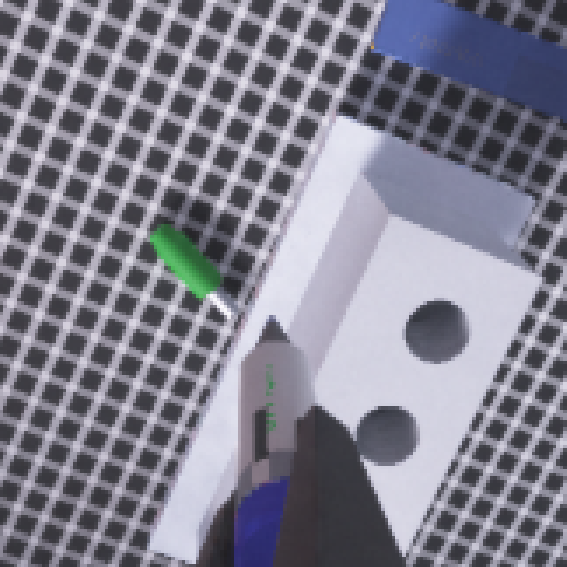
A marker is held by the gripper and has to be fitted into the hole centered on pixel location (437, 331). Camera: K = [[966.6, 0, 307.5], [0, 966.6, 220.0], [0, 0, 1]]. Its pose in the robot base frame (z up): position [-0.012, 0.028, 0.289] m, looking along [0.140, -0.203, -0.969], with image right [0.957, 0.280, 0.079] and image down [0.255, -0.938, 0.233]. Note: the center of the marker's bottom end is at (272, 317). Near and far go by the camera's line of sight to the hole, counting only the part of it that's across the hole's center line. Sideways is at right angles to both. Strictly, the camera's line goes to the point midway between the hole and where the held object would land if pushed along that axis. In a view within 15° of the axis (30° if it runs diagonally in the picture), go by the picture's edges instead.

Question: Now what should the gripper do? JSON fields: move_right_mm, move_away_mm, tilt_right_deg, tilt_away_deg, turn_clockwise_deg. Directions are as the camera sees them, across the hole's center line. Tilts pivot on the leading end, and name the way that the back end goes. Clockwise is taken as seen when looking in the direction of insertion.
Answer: {"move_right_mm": 36.2, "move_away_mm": 18.7, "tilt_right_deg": 2, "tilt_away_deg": -1, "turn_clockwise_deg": 0}
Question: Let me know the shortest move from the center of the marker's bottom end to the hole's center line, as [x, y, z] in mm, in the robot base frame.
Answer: [40.3, 6.5, 0.0]
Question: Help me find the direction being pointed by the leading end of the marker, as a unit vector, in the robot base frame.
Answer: [0.01, 0.03, -1.00]
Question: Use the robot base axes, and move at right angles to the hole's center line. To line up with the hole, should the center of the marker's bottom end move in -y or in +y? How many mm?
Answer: +y, 6.5 mm
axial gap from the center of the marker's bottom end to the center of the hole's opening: 1.1 mm
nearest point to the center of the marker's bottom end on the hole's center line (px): (438, 333)
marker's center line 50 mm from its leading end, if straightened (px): (283, 405)
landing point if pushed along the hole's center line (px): (271, 316)
